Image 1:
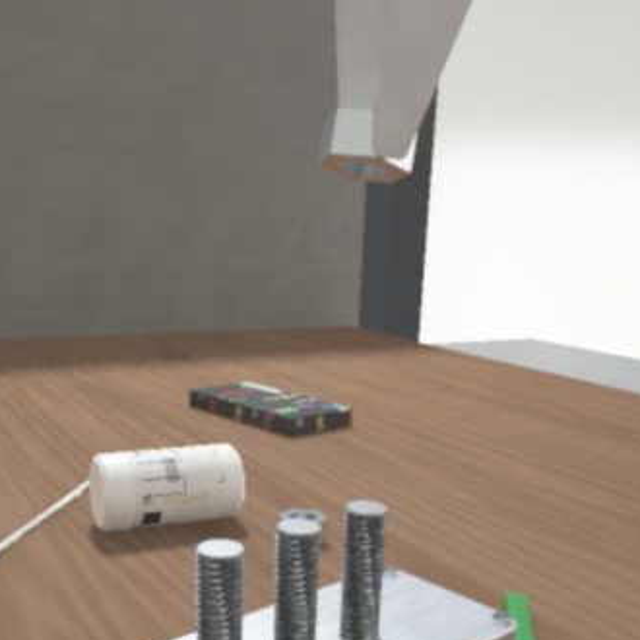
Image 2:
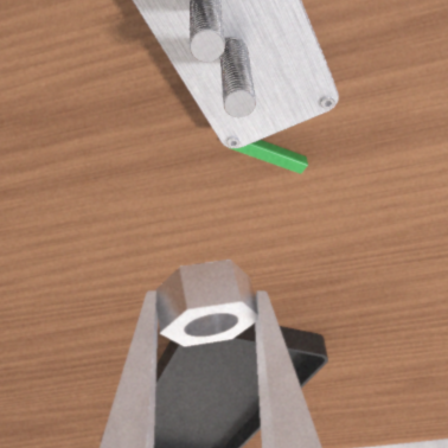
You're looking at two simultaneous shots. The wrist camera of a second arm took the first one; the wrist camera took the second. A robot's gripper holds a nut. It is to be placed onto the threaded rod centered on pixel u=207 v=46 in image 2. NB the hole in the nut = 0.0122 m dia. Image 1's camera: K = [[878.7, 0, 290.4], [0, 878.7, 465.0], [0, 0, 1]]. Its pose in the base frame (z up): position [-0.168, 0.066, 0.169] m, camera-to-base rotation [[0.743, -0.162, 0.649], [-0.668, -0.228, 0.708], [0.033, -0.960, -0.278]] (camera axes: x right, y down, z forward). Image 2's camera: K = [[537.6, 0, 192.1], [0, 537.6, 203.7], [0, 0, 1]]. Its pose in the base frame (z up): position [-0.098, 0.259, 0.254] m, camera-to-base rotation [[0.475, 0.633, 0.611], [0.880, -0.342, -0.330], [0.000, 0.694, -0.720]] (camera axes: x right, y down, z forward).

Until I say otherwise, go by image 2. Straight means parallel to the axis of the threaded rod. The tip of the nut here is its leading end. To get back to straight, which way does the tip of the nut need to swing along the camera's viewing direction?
Away from the camera
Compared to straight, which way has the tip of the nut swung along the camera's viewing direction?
Toward the camera
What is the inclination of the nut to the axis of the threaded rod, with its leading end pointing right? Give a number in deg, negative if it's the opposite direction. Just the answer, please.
-9.9
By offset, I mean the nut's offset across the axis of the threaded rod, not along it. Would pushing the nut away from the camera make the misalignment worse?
Yes
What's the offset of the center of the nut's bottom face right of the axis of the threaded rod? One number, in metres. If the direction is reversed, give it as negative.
-0.003
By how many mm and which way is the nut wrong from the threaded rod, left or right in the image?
3 mm left
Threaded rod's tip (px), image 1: [298, 525]
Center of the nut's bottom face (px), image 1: [363, 169]
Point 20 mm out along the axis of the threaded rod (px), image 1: [301, 451]
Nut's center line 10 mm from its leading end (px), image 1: [370, 126]
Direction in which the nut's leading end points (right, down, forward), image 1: [-0.16, 0.98, 0.06]
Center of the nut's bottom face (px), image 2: [202, 283]
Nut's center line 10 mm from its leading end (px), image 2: [211, 324]
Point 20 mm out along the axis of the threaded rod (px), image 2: [208, 78]
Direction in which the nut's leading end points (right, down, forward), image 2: [-0.18, -0.80, 0.57]
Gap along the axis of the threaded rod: 0.088 m
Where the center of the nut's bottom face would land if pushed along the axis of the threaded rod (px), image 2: [199, 78]
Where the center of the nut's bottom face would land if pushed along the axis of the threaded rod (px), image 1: [344, 526]
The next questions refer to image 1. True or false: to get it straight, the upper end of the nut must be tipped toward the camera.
True
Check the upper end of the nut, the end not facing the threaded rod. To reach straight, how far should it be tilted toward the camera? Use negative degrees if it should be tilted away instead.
12.9°
